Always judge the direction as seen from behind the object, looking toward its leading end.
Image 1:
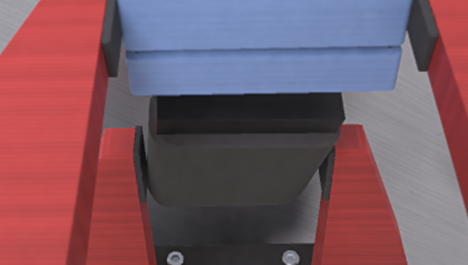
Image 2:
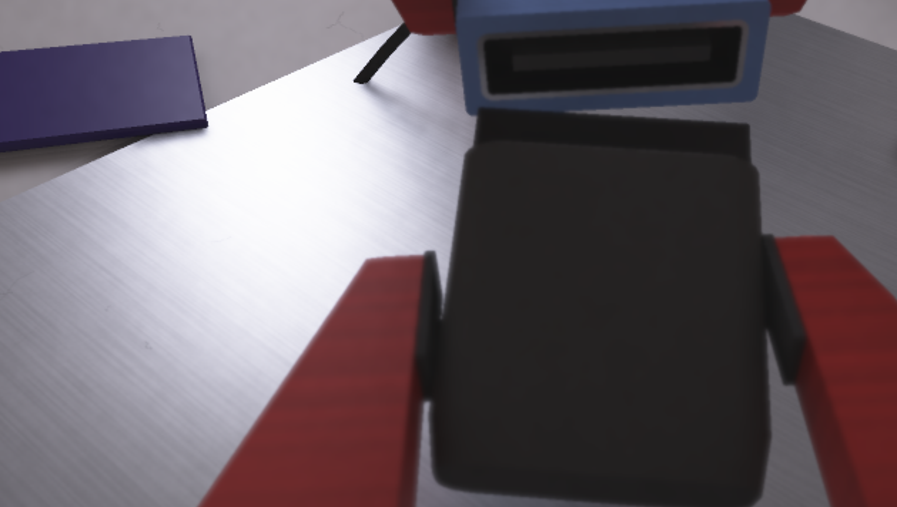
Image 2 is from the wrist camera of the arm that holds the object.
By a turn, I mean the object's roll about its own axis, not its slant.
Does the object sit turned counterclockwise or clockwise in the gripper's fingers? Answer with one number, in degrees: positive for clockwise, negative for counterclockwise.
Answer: +2
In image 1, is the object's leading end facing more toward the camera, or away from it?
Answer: toward
